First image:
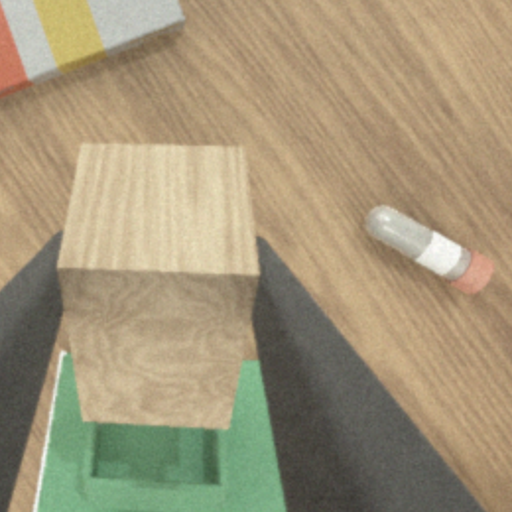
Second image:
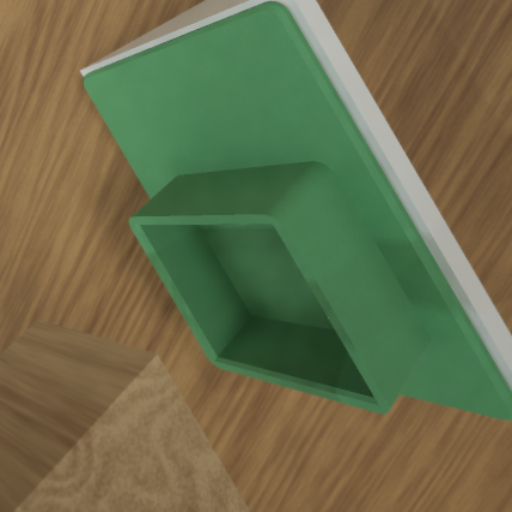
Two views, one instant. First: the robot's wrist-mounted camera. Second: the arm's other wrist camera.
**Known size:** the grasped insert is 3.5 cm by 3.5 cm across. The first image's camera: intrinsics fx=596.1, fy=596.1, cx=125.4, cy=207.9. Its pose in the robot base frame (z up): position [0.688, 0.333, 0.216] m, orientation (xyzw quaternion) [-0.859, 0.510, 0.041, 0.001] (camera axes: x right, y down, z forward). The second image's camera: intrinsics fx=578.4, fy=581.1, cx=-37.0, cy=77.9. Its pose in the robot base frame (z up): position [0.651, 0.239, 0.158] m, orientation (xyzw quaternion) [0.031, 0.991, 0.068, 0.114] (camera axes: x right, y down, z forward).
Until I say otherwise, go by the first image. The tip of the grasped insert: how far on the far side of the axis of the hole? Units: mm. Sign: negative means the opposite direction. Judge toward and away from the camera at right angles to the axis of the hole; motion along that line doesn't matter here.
-0.1
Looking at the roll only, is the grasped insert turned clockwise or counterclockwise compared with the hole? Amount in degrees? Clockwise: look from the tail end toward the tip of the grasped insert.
0°
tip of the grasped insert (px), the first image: [157, 360]
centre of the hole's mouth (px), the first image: [156, 418]
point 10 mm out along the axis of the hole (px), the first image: [156, 402]
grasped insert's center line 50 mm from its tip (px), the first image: [159, 228]
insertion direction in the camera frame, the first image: [0.03, 0.71, 0.70]
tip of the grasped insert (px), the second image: [139, 419]
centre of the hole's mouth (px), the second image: [239, 302]
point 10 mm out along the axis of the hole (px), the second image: [211, 334]
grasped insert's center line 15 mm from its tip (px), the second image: [82, 485]
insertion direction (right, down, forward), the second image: [0.77, -0.46, 0.45]
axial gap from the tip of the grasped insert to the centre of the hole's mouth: 32.5 mm
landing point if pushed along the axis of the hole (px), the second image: [240, 302]
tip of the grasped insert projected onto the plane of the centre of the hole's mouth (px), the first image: [156, 419]
